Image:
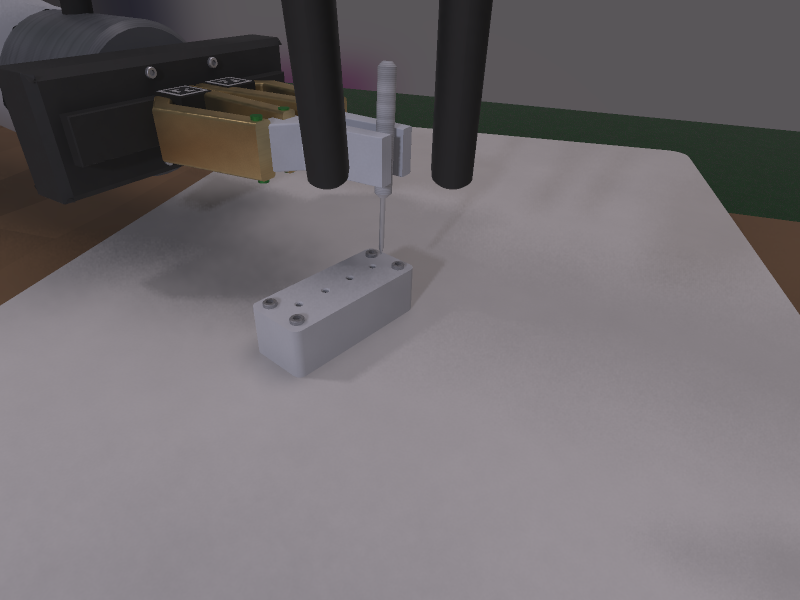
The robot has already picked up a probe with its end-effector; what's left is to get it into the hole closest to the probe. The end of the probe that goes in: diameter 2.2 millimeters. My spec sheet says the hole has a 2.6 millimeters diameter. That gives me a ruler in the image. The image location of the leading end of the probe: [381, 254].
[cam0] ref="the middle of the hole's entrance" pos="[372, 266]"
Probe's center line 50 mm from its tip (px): [385, 130]
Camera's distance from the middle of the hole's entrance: 23.0 cm
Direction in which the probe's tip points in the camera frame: [-0.05, 0.90, 0.44]
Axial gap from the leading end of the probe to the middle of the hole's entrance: 6.8 mm
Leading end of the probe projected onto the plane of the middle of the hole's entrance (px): [380, 268]
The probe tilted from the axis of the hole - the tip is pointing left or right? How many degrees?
Left, 1.4°
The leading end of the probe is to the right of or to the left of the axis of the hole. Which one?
Right
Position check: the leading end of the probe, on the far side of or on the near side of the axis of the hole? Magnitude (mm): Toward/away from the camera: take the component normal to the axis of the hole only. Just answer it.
Near side, 2.1 mm
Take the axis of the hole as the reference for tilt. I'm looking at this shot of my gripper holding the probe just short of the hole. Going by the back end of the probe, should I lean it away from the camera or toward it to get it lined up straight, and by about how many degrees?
Toward the camera, 6.7°
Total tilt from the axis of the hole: 6.8°
